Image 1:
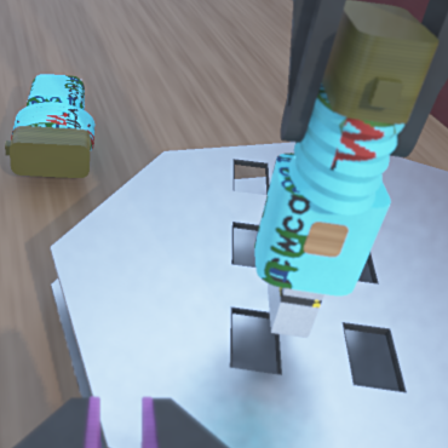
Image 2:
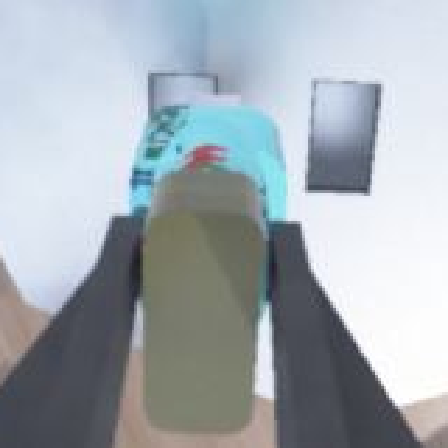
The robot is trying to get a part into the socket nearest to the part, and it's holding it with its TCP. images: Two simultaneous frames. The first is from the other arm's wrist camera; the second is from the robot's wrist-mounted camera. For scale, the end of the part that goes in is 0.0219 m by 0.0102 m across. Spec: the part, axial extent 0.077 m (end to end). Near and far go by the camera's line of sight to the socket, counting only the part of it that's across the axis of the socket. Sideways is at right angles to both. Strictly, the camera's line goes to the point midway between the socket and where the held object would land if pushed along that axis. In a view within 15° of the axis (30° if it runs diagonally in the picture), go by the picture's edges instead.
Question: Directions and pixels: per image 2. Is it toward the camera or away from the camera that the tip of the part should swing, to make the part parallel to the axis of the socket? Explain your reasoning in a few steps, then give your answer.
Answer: Tip at (212, 144)
50 mm back along its center line: (206, 245)
If it were straight, that would be at (199, 269)
The difference has a component of 24.0 px toward the camera
At about 5.44 px/mm, that's 24.0 / 5.44 = 4.4 mm
Its back end leans asin(4.4 / 50) = 5° that way, so its tip points away from the camera
Final answer: Toward

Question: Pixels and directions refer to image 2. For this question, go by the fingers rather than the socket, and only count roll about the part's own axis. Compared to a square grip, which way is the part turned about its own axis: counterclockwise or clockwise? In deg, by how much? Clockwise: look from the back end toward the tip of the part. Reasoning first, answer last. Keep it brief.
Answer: Across its tip, its midline runs from (188, 143) to (235, 145)
Square in the fingers, that would run from (188, 143) to (235, 145)
So it's rolled about 0°
Final answer: 0°

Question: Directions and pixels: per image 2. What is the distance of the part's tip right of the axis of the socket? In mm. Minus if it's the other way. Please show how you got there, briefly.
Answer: Tip at (212, 144), socket at (182, 131)
Gap along the axis ≈ 10.3 mm
Pushed straight in, it lands at (213, 125)
Its miss has a component of 30.5 px right
Scale that way ≈ 4.65 px/mm
Offset = 30.5 / 4.65 = 6.6 mm
Final answer: 6.6

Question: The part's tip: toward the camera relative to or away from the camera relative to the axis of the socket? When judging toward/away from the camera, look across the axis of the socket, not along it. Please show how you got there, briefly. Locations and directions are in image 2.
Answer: Image 2: tip at (212, 144), socket at (182, 131)
Image 1: tip at (286, 313), socket at (255, 339)
Let g be the gap along the axis, d the offset away from image 2's camera, and s the offset to the right in image 2
s ≈ 6.6 mm
In image 2 it looks 1.6 mm out along the axis: 0.39 g + 0.92 d - 0.04 s = 1.6
In image 1 it looks 9.7 mm out along the axis: 0.74 g - 0.67 d + 0.07 s = 9.7
Solving: g = 10.3 mm, d = -2.4 mm
Final answer: Toward
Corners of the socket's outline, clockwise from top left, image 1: (233, 308), (275, 314), (279, 372), (232, 366)
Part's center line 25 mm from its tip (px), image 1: (311, 237)
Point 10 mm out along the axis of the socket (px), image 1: (262, 314)
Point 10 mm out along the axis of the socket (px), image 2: (179, 150)
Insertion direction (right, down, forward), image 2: [0.05, -0.50, 0.87]
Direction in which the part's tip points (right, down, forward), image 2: [0.03, -0.42, 0.91]
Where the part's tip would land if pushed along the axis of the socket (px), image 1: (277, 338)

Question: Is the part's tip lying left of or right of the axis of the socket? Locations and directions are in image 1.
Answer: Right
